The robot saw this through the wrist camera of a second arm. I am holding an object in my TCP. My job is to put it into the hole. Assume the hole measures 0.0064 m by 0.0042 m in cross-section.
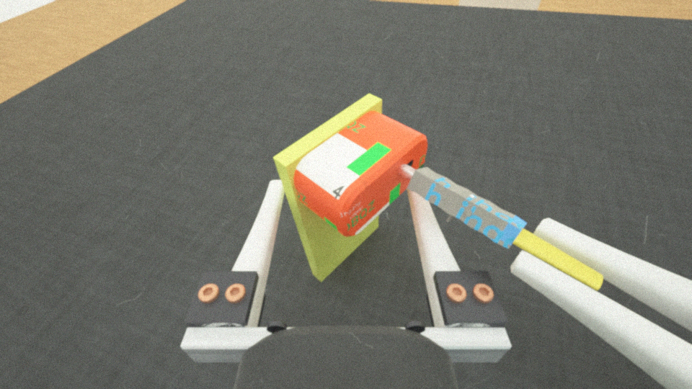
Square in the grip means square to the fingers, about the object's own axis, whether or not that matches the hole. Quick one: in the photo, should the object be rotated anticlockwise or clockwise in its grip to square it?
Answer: It should be rotated anticlockwise in its grip.
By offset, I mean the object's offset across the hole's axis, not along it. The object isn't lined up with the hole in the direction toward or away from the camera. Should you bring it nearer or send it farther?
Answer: Farther
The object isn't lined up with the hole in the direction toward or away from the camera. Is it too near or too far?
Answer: Too near
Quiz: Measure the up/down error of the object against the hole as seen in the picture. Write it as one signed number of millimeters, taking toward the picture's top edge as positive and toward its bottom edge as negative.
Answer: -2.1 mm
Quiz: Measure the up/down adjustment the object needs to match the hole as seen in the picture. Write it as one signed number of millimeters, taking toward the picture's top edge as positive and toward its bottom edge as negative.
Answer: +2.1 mm
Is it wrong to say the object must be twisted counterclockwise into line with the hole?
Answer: No
